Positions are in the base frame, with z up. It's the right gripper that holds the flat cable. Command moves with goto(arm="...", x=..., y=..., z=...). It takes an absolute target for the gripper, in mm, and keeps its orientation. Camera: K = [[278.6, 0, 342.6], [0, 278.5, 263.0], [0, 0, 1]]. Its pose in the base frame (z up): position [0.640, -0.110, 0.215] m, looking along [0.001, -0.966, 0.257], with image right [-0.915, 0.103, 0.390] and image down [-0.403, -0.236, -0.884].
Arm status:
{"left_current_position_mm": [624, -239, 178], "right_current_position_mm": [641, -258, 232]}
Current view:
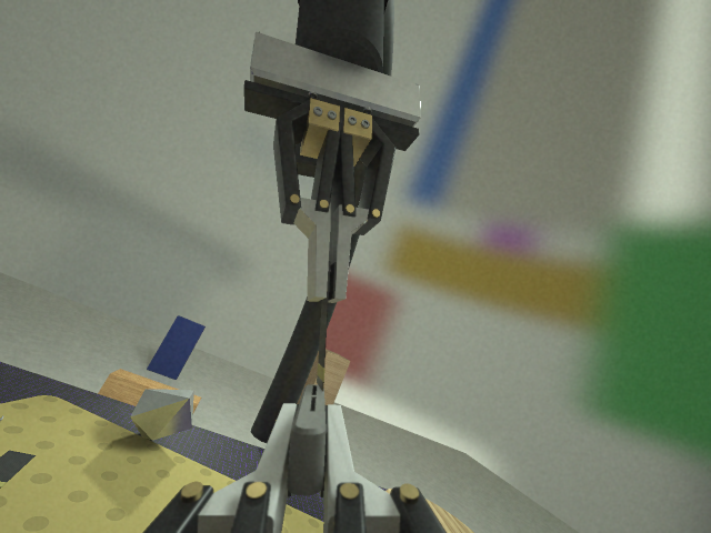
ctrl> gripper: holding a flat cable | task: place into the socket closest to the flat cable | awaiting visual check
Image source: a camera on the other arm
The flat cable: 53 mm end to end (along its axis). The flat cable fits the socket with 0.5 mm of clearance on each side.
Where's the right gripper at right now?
[641, -258, 232]
